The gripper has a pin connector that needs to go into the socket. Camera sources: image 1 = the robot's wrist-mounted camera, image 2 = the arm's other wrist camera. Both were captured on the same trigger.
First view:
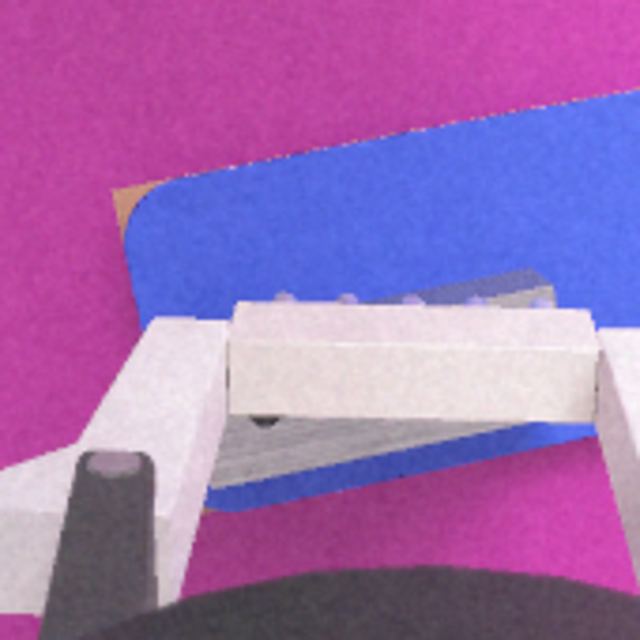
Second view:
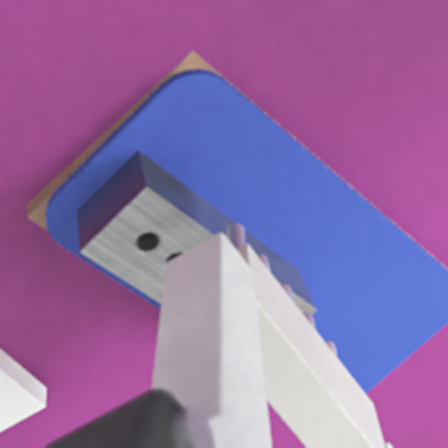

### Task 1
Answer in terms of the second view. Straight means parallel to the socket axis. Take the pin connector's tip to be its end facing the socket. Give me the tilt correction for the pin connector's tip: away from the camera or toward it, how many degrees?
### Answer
Toward the camera, 6°
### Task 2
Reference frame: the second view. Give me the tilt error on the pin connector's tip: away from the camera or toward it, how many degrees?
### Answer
Away from the camera, 6°
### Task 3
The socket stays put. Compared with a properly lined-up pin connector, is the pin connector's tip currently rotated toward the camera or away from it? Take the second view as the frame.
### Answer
The tip is rotated 6° away from the camera.
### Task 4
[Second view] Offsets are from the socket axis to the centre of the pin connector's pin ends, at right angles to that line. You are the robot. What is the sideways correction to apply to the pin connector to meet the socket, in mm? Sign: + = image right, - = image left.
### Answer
-13.4 mm
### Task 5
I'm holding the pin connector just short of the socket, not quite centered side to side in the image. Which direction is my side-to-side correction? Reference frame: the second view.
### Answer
Leftward.
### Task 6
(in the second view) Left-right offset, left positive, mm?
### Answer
-13.4 mm
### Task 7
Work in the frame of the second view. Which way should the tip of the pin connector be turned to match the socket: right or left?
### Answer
Left
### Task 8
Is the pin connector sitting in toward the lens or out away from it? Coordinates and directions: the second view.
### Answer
in
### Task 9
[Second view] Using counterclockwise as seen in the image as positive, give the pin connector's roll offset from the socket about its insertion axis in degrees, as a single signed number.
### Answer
-11
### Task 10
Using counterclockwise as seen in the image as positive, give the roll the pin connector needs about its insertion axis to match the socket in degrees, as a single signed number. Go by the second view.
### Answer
11
